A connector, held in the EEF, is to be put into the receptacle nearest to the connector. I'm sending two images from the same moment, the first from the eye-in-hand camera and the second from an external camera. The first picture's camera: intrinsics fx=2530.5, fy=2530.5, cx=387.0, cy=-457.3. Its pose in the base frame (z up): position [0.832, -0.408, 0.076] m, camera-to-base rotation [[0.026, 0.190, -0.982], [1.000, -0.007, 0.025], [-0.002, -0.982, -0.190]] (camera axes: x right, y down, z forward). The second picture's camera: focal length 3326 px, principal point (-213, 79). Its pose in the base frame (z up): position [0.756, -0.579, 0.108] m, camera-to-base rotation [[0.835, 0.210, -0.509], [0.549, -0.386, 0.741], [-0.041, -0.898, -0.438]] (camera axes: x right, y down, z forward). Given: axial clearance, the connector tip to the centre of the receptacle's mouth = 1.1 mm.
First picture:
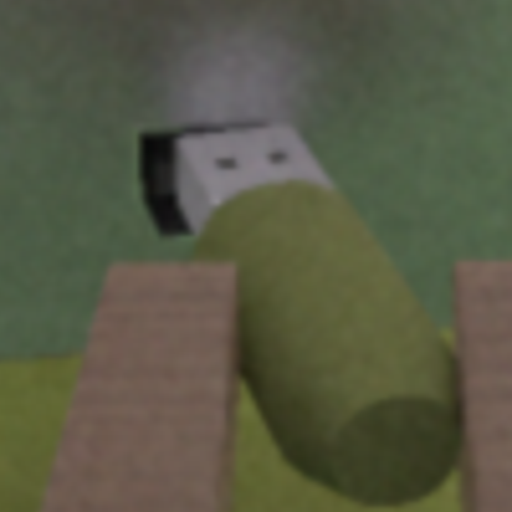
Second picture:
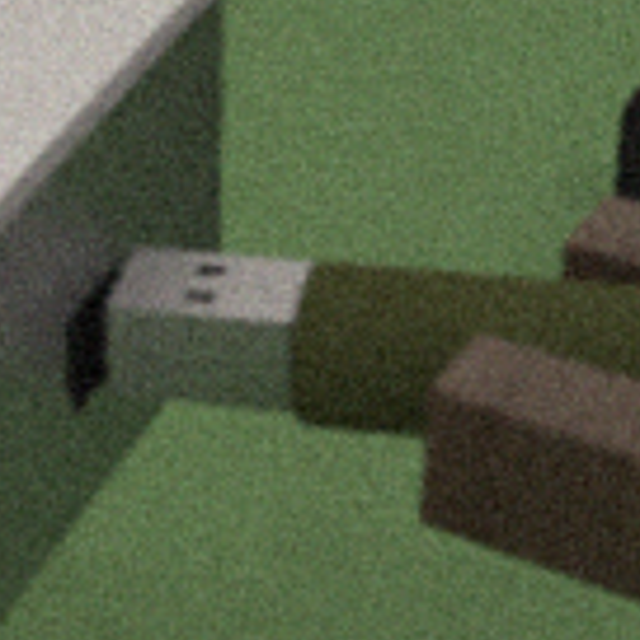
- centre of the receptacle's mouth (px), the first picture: (202, 181)
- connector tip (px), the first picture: (233, 180)
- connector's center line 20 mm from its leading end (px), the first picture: (307, 303)
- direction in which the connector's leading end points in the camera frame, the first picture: [-0.29, -0.14, 0.95]
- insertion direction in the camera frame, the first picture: [-0.14, -0.19, 0.97]
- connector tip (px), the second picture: (119, 325)
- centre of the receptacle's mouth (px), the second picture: (91, 344)
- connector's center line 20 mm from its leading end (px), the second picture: (433, 353)
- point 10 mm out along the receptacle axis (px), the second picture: (240, 375)
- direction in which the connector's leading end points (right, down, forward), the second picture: [-0.95, -0.07, 0.32]
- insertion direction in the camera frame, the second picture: [-0.89, -0.17, 0.42]
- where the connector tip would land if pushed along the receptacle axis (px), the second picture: (104, 322)
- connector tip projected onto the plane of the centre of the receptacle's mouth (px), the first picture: (232, 173)
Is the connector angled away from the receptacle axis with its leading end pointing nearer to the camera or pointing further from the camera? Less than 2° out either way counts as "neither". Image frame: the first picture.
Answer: neither
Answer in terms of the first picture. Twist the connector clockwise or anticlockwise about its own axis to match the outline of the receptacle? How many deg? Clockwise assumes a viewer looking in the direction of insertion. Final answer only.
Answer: 0.0°
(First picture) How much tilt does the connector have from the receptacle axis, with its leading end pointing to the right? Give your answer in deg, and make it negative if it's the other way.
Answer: -9.0
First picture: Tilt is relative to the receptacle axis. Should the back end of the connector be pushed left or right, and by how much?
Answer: Left, 9.0°
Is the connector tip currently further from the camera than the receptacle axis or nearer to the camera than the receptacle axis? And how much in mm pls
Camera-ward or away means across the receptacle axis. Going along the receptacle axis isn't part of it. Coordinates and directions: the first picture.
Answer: 0.2 mm nearer
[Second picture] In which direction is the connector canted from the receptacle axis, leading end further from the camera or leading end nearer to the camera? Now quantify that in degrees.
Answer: 6.2° nearer
